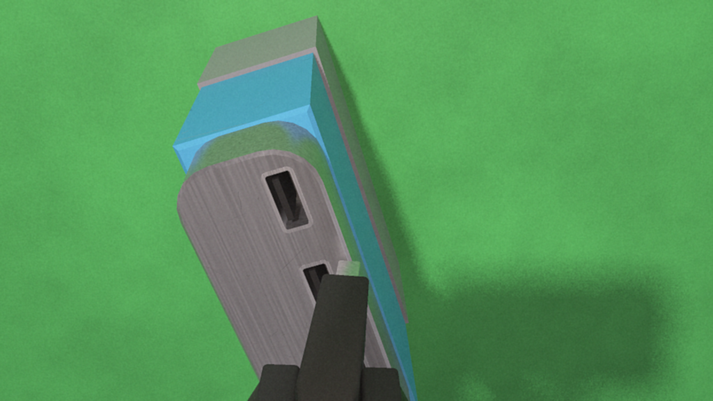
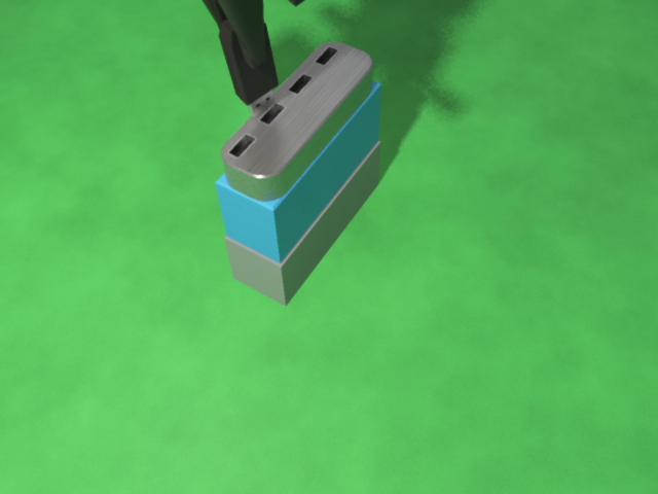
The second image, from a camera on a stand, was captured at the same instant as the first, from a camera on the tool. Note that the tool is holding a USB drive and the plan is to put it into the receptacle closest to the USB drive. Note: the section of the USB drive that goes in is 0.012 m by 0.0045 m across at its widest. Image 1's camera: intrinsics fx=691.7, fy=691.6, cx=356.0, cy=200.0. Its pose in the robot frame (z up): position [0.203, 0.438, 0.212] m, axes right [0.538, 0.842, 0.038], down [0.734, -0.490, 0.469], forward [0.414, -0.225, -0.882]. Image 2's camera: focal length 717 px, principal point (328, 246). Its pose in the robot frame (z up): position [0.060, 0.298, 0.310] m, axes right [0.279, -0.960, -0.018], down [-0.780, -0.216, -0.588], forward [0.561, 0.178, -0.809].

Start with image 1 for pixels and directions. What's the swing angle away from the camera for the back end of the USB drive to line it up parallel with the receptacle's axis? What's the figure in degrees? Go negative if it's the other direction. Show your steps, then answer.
Tip at (348, 286)
30 mm back along its center line: (335, 365)
If it were straight, that would be at (353, 387)
The difference has a component of 20.9 px toward the camera
At about 4.49 px/mm, that's 20.9 / 4.49 = 4.7 mm
Its back end leans asin(4.7 / 30) = 9° that way, so its tip points away from the camera
Answer: 9
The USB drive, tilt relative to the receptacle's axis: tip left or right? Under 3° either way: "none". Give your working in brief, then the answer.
Tip at (348, 286)
30 mm back along its center line: (335, 365)
If it were straight, that would be at (353, 387)
The difference has a component of 16.9 px left
At about 5.88 px/mm, that's 16.9 / 5.88 = 2.9 mm
Its back end leans asin(2.9 / 30) = 6° that way, so its tip points right
Answer: right
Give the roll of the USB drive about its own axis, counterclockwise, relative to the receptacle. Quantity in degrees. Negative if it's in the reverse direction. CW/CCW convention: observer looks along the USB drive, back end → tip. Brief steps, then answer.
Across its tip, its midline runs from (337, 285) to (359, 287)
Matched to the receptacle, that would run from (338, 289) to (358, 284)
So it's rolled about 20° clockwise
Answer: -20
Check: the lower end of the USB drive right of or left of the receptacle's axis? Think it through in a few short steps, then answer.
Tip at (348, 286), receptacle at (323, 289)
Gap along the axis ≈ 1.2 mm
Pushed straight in, it lands at (348, 283)
Its miss has a component of 25.2 px right
Scale that way ≈ 4.73 px/mm
Offset = 25.2 / 4.73 = 5.3 mm
Answer: right
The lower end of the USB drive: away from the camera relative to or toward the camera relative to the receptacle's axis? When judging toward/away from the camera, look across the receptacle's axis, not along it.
toward
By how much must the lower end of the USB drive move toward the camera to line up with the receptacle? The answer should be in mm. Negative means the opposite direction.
-1.5
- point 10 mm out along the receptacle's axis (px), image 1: (322, 318)
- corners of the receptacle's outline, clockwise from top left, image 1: (302, 269), (325, 262), (343, 309), (321, 315)
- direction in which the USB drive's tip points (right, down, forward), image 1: [0.06, -0.33, 0.94]
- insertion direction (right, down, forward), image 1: [-0.04, -0.47, 0.88]
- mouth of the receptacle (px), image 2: (272, 113)
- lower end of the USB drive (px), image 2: (261, 107)
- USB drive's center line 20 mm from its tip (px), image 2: (254, 77)
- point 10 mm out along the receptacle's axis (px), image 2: (270, 96)
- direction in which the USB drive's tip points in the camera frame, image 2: [0.07, 0.44, 0.90]
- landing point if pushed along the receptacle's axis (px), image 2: (262, 109)
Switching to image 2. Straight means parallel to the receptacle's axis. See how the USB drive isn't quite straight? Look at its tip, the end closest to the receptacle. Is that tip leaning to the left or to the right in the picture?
Right
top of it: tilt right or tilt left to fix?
right
